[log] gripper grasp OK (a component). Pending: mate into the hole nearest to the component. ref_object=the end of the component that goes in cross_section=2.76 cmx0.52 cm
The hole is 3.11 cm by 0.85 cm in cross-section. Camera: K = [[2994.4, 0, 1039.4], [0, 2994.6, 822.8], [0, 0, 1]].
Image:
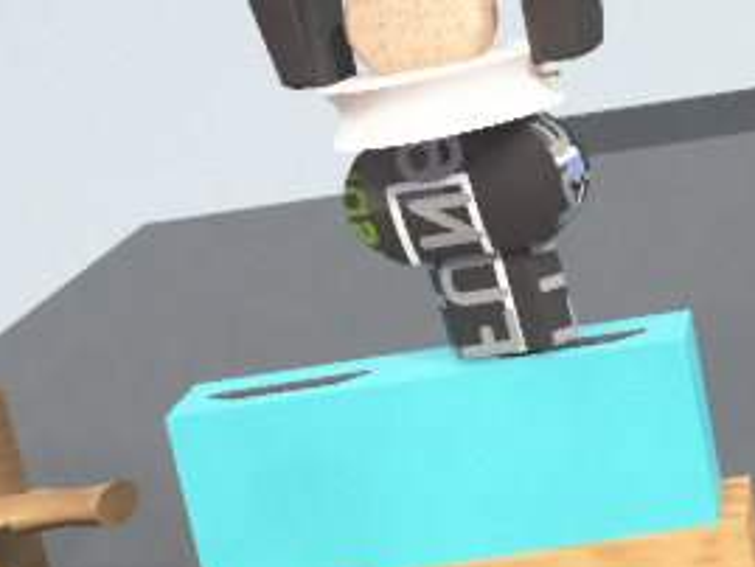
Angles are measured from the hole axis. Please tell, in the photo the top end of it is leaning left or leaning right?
left
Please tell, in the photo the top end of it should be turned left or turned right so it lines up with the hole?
right
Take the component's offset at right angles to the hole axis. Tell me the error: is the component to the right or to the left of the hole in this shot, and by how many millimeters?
To the left, 10 millimeters
